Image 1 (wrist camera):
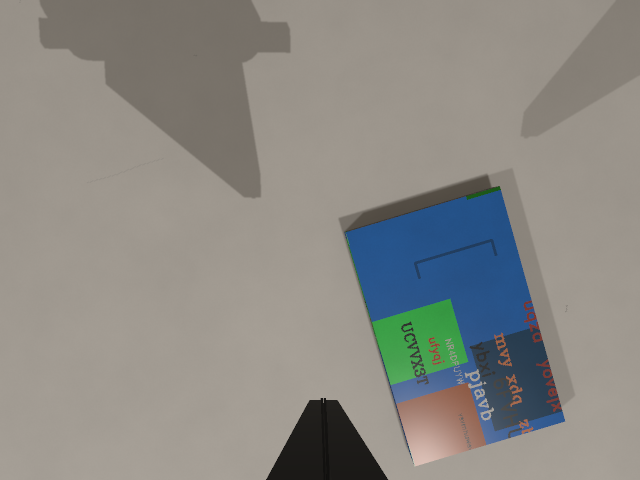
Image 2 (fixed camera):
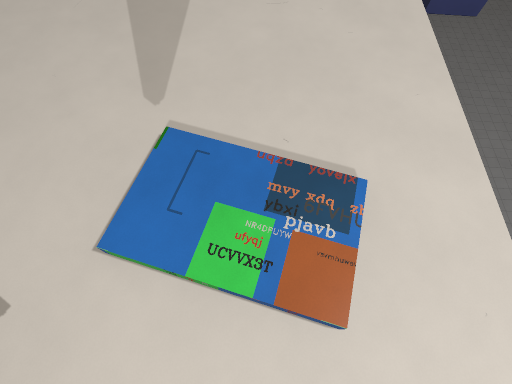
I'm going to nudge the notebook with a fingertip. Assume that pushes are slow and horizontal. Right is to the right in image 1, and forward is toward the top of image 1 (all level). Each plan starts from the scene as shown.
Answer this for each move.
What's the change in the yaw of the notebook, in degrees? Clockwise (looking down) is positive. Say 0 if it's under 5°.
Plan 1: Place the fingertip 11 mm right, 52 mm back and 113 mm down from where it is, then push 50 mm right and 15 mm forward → -12
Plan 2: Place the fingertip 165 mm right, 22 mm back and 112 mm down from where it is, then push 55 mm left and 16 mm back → 15
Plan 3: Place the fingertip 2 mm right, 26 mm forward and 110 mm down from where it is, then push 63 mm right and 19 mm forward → 27
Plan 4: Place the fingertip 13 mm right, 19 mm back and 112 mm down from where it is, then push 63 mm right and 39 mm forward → 25
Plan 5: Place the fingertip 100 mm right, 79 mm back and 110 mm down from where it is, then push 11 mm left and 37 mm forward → 0
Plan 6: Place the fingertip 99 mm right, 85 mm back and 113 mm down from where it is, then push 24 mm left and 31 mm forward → 8
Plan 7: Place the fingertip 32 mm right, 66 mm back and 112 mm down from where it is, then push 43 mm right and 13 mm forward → -17
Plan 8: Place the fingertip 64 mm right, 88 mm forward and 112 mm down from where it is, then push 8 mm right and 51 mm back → 0
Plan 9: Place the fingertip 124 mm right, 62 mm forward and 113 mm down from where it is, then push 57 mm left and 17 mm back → -26
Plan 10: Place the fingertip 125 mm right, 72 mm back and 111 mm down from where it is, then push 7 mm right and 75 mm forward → -31
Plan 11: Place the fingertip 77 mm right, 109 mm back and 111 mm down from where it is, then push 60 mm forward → 0
